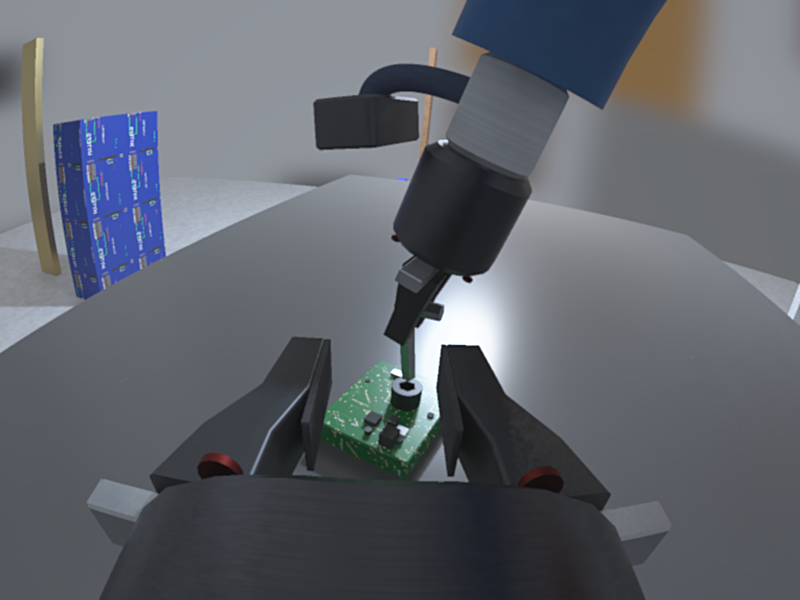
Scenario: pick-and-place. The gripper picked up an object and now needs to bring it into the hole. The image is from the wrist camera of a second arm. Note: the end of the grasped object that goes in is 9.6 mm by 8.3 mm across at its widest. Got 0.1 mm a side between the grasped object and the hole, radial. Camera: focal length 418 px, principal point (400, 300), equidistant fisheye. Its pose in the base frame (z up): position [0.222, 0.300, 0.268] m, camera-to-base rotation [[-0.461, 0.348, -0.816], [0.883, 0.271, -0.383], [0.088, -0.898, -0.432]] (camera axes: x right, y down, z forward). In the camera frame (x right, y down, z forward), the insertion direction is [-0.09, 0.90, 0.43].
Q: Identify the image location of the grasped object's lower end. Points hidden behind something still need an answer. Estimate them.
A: (408, 375)
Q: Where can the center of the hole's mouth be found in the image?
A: (407, 386)
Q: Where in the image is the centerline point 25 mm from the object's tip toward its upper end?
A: (407, 347)
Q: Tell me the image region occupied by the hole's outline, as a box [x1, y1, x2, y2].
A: [400, 381, 414, 390]
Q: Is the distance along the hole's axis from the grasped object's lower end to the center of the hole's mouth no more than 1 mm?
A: no
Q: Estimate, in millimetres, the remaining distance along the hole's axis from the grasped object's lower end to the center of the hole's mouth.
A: 7.8 mm
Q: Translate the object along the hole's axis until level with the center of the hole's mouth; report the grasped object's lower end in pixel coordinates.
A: (407, 386)
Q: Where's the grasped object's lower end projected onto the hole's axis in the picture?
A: (408, 375)
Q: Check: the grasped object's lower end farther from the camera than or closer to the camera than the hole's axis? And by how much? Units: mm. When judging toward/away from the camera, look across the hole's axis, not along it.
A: 0.0 mm
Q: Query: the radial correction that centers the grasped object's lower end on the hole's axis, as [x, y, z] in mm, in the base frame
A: [0.0, 0.0, 0.0]
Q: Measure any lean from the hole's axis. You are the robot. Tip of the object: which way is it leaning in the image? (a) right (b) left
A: a
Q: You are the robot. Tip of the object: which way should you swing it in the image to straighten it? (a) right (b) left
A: b
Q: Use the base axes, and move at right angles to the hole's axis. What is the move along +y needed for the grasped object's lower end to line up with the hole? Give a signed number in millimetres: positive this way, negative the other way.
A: 0.0
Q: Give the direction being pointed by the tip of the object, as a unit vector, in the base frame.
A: [-0.26, 0.00, -0.97]
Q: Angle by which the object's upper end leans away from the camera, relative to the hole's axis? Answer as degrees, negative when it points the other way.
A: -14
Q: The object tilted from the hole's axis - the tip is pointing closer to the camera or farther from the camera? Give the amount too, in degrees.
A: farther, 14°
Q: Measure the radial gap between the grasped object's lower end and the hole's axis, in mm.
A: 0.0 mm
